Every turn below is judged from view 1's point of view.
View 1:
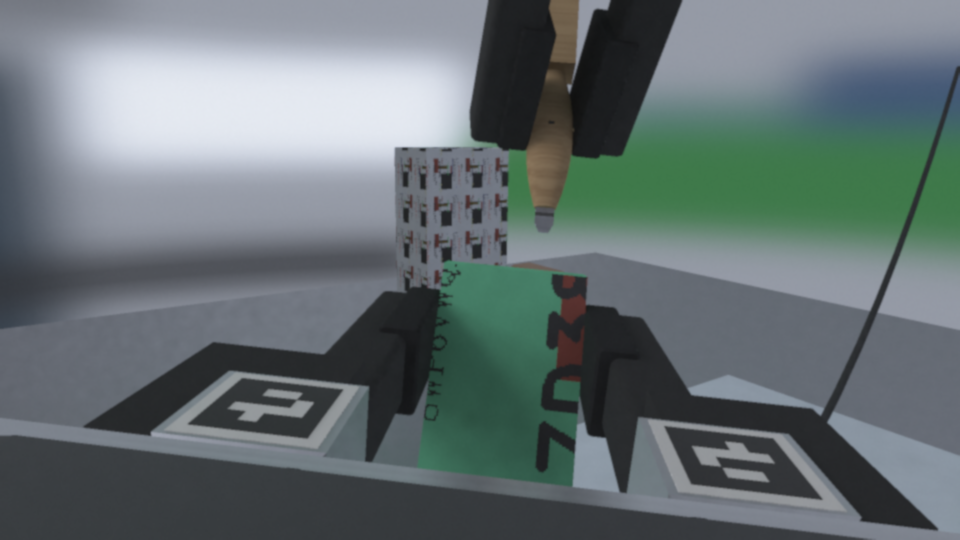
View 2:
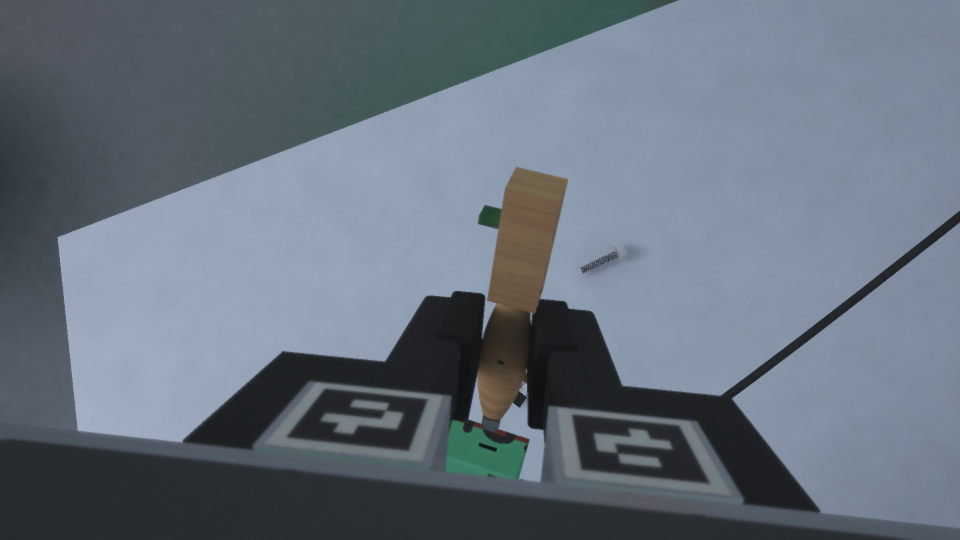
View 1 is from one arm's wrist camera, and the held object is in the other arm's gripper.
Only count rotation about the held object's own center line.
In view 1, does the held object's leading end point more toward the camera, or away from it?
Toward
